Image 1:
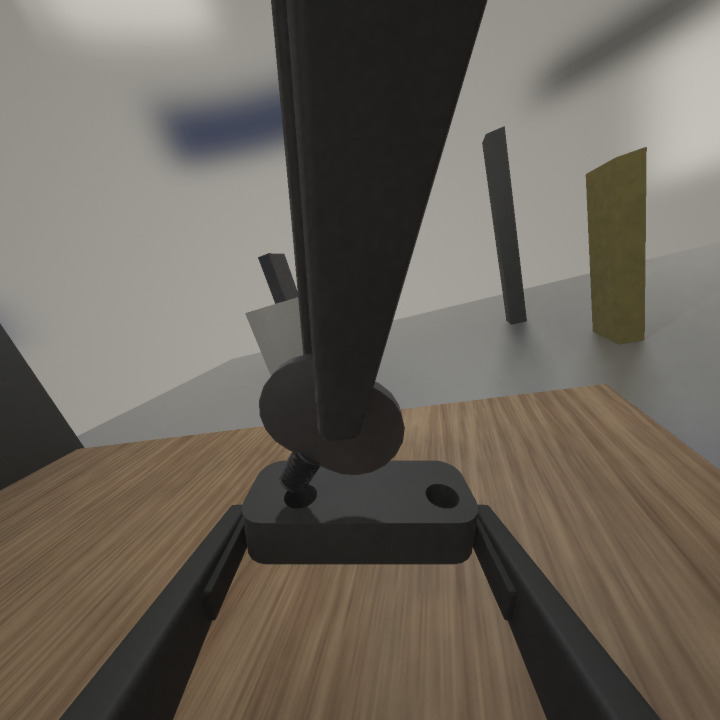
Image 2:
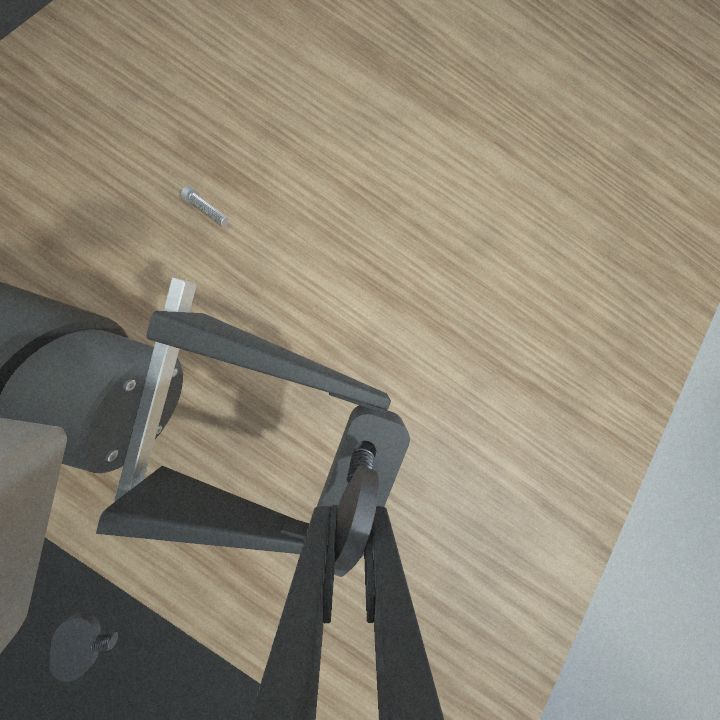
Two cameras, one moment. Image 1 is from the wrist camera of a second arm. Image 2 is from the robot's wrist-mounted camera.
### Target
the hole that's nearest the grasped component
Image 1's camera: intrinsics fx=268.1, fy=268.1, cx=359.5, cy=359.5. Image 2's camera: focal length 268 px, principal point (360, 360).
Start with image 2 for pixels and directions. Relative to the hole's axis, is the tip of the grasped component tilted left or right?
Right

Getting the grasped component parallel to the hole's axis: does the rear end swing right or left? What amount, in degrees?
Right, 14°

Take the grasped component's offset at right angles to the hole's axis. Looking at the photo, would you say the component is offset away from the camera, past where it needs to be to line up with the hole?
No

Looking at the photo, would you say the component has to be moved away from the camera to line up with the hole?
Yes

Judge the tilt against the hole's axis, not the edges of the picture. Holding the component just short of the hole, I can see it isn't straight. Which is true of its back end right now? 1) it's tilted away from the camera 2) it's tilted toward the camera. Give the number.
1

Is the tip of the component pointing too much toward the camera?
Yes
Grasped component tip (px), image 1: (292, 480)
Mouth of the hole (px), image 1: (300, 495)
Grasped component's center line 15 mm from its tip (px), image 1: (314, 445)
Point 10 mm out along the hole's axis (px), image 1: (298, 469)
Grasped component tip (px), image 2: (363, 454)
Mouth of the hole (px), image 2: (364, 451)
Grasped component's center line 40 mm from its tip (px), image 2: (342, 562)
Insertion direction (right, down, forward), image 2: [-0.02, -0.14, 0.99]
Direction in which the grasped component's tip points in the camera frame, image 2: [0.18, -0.59, 0.79]
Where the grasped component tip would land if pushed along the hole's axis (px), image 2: (362, 447)
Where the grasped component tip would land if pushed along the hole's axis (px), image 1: (294, 499)
